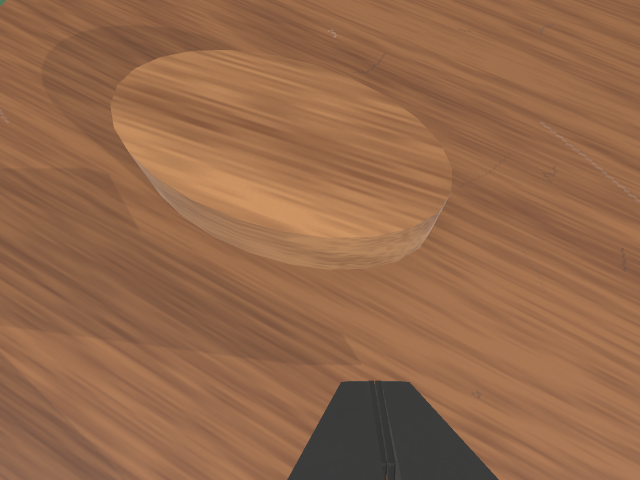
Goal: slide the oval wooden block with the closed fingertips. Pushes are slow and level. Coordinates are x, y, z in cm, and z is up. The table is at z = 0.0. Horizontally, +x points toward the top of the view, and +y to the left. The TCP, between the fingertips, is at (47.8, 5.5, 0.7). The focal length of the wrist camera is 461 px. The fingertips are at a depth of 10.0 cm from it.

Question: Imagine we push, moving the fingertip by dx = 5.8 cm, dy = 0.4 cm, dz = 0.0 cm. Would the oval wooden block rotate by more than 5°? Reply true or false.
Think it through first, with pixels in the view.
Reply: The push goes from (374, 387) to (350, 156).
In the view, it goes mostly up.
The center of mass is at (279, 160). Projected to the push's height, it's at (280, 168).
The push's line passes right of the center of mass.
Pushing up, right of the center of mass, turns it counterclockwise.
Answer: true

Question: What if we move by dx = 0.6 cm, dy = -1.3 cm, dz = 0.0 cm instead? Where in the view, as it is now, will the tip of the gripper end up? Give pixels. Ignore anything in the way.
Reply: (433, 357)
